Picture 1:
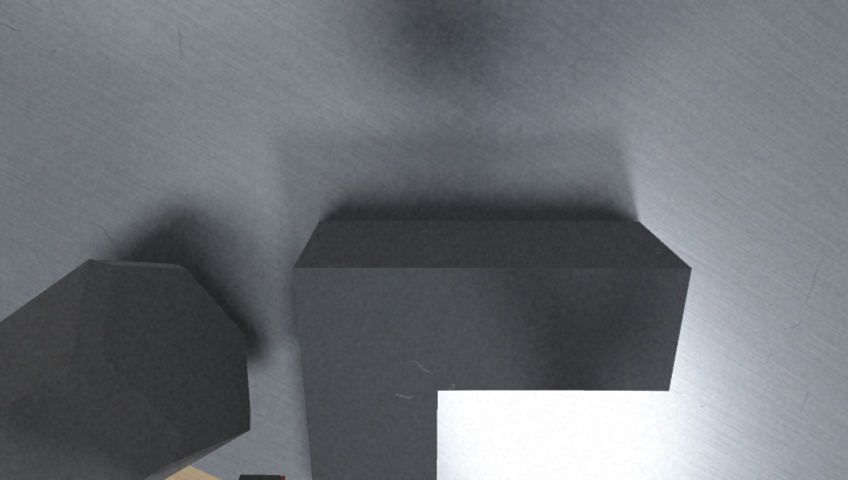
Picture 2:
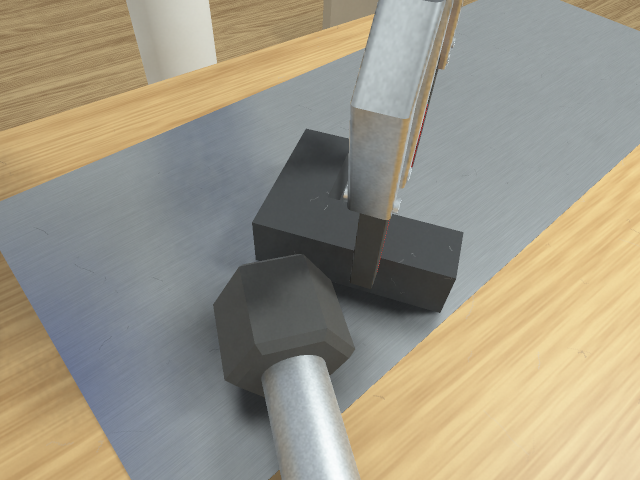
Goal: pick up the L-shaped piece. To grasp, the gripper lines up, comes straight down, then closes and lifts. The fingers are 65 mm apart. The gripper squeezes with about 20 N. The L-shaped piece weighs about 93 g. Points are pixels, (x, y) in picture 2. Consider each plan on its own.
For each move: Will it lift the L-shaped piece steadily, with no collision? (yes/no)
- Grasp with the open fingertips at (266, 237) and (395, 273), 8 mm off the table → no
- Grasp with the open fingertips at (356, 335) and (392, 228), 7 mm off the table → no
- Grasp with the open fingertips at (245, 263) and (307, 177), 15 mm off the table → no
